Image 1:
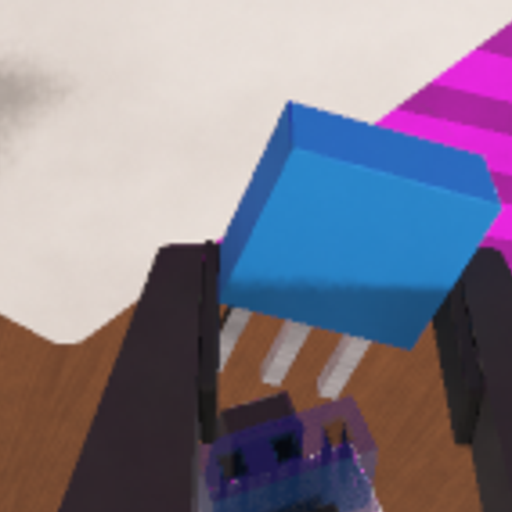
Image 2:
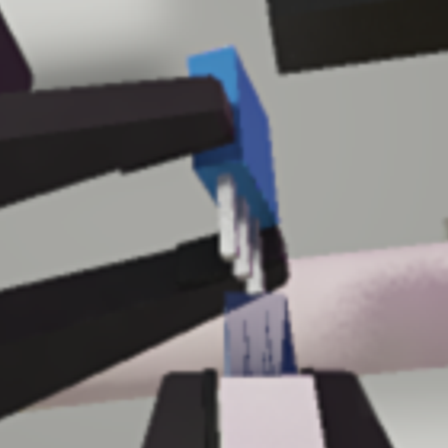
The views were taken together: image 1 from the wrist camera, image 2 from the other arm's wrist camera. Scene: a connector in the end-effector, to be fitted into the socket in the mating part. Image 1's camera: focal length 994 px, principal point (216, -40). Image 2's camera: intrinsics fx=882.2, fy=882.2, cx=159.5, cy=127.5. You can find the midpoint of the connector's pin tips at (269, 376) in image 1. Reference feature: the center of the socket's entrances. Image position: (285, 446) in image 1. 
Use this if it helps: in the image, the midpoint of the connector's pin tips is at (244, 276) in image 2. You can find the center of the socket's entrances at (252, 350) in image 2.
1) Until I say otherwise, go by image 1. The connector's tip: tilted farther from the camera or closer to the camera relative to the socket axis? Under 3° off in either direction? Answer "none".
Closer

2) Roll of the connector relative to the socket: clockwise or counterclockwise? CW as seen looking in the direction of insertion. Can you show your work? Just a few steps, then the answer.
Across its tip, its midline runs from (203, 360) to (334, 391)
Matched to the socket, that would run from (206, 380) to (329, 371)
So it's rolled about 19° clockwise
So: Clockwise

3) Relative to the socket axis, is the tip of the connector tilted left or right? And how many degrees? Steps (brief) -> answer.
Tip at (269, 376)
30 mm back along its center line: (358, 215)
If it were straight, that would be at (273, 223)
The difference has a component of 86.3 px right
At about 8.68 px/mm, that's 86.3 / 8.68 = 9.9 mm
Its back end leans asin(9.9 / 30) = 19° that way, so its tip points left
So: 19° left
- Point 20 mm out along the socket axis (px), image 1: (289, 364)
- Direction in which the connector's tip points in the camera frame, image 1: [-0.32, 0.83, 0.46]
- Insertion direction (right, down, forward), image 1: [0.02, 0.83, 0.56]
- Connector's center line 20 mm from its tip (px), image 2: (236, 175)
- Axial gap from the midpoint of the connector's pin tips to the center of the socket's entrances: 18.5 mm
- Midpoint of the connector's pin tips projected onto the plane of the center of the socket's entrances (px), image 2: (252, 362)
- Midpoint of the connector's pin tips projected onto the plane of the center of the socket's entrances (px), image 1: (267, 452)

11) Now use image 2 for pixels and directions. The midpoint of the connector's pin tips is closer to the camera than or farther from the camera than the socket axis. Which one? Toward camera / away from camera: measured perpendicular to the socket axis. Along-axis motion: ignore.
Farther

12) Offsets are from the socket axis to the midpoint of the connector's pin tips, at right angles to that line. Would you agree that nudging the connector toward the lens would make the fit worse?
No
